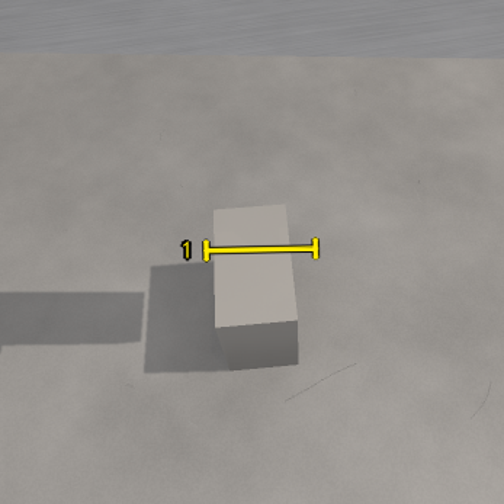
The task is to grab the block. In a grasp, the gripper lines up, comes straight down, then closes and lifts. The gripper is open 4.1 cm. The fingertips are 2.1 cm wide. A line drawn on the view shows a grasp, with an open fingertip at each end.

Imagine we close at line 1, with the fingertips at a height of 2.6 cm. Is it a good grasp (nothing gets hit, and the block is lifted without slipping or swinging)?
Yes.
